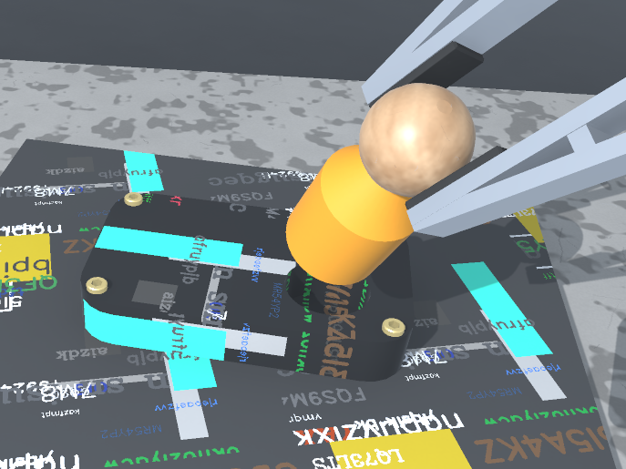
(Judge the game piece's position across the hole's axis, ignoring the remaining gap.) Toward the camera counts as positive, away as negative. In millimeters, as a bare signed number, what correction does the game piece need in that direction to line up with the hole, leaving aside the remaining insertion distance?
-22.2
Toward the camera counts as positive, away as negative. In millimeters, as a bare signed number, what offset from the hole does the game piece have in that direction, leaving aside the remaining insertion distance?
22.2
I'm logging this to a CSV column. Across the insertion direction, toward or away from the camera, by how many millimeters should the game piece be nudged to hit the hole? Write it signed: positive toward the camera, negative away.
-22.2
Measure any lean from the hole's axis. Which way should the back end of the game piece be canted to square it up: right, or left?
It should be canted left.
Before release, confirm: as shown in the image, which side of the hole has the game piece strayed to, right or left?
Left
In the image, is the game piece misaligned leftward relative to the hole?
Yes
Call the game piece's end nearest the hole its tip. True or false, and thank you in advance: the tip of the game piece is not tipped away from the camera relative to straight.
False
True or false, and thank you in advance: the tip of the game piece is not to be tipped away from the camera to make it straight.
True
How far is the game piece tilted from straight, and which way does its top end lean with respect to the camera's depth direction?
23 degrees, top end toward the camera
